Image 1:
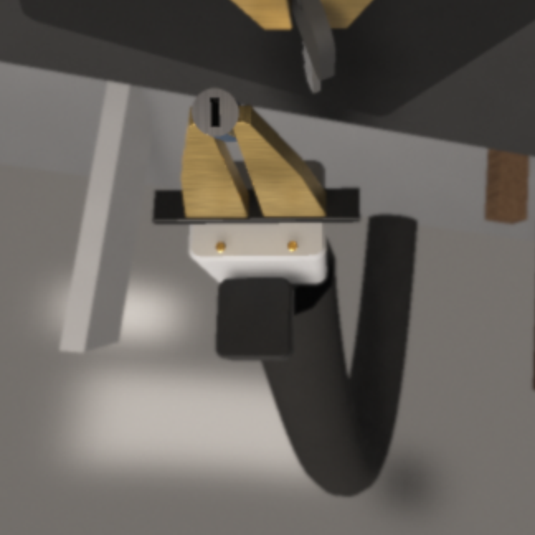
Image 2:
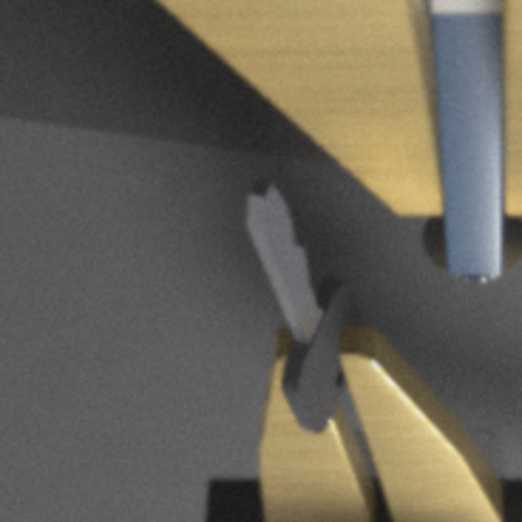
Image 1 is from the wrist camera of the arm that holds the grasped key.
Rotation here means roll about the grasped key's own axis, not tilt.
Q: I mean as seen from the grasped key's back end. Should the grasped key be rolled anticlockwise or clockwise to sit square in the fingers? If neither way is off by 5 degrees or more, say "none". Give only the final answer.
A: Clockwise
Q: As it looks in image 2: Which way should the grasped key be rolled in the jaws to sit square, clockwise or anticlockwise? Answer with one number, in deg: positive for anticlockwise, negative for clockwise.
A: +20
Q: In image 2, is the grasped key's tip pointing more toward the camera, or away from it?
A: Toward
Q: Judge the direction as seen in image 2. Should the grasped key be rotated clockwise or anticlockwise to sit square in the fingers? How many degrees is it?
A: 20 degrees anticlockwise
